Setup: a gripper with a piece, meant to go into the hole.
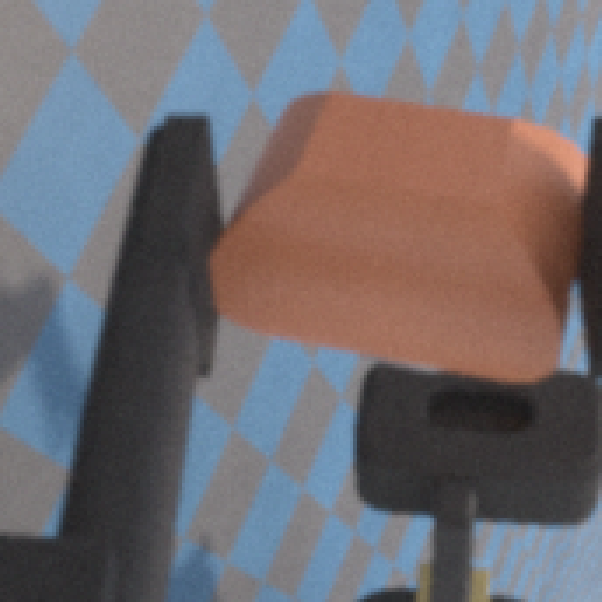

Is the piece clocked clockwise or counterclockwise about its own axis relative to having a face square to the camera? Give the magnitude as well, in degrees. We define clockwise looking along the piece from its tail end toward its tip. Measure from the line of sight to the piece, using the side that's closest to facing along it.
Clockwise, 13°
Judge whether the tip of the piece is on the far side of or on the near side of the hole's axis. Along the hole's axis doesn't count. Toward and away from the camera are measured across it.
Near side
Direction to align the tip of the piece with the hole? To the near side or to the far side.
Far side
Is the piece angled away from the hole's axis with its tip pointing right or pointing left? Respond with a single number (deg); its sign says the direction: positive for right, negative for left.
0
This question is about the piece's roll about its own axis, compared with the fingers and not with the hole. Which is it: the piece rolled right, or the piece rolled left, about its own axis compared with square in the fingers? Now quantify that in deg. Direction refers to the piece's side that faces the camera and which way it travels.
Left, 13°
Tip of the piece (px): (406, 345)
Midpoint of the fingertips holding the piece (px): (401, 189)
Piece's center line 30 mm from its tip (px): (407, 193)
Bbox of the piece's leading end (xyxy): [349, 319, 463, 371]
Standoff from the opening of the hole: 24.8 mm
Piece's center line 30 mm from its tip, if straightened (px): (407, 194)
